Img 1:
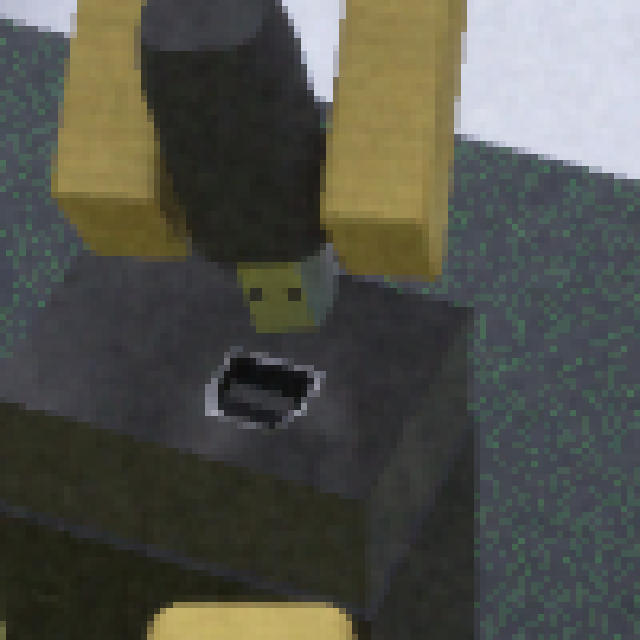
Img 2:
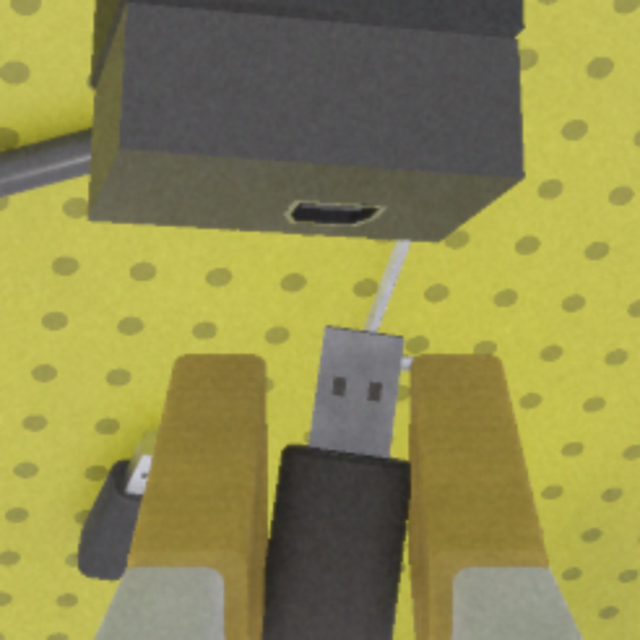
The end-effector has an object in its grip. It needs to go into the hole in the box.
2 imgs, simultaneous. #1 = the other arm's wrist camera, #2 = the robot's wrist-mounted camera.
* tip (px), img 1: [292, 301]
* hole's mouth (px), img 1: [260, 392]
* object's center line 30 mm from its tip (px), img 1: [227, 86]
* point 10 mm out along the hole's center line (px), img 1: [256, 315]
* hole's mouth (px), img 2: [331, 214]
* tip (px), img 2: [364, 331]
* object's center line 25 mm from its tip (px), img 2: [330, 589]
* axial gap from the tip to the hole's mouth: 0.0122 m
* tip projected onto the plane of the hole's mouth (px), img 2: [364, 214]
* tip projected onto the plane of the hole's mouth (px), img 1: [295, 395]
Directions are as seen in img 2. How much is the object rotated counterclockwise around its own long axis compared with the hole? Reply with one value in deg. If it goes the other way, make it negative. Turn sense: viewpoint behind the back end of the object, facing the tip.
+14.4
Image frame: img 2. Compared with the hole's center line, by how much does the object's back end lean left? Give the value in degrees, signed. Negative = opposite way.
+8.0
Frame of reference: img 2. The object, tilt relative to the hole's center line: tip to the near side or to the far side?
near side
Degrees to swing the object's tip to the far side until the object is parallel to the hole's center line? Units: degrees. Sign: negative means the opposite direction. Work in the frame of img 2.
+9.0
